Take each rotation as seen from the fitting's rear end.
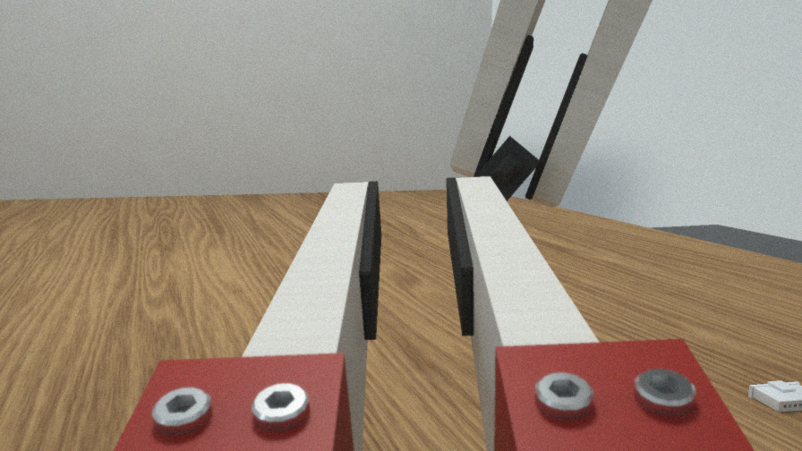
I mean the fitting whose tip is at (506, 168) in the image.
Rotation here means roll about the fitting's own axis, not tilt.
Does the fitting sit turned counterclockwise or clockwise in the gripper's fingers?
counterclockwise

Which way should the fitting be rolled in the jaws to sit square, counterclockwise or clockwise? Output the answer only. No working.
clockwise
